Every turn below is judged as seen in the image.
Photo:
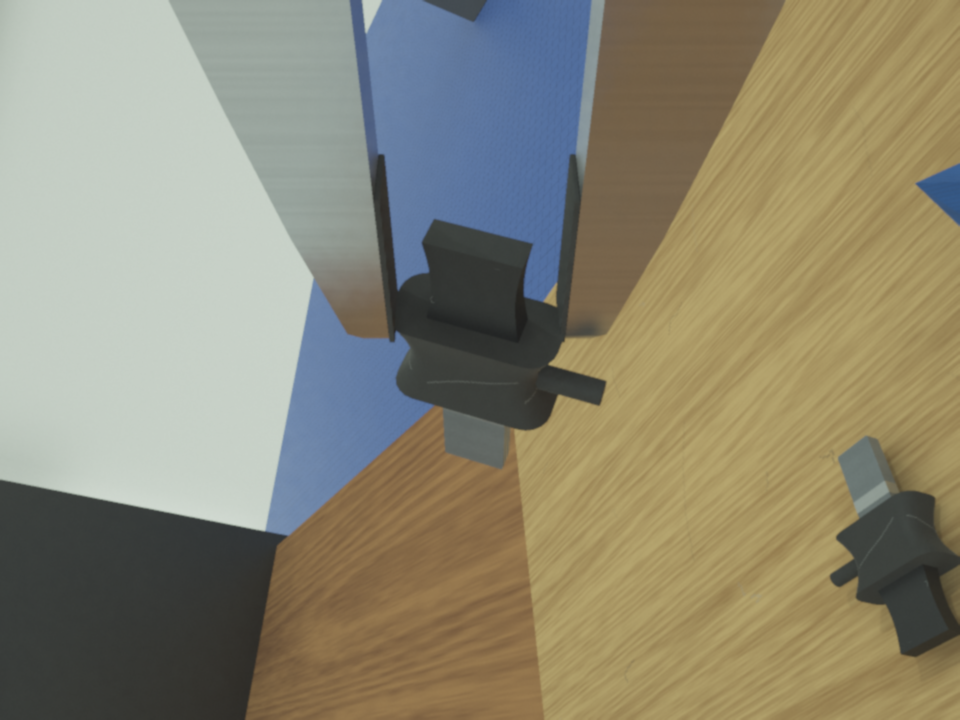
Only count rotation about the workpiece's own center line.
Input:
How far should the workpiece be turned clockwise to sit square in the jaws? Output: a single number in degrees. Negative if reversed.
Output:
-19
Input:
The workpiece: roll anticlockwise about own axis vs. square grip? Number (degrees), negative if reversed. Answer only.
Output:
-19
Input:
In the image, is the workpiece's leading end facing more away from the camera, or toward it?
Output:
Away
